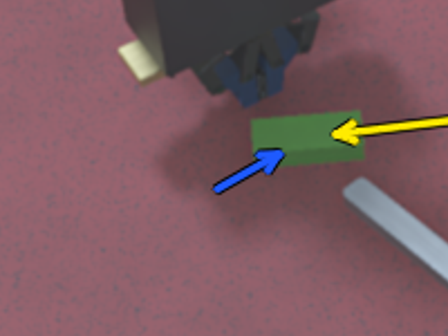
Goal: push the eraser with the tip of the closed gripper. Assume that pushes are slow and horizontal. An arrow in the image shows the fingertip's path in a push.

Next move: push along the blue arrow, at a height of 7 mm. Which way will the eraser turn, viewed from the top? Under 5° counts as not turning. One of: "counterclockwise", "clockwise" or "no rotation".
clockwise
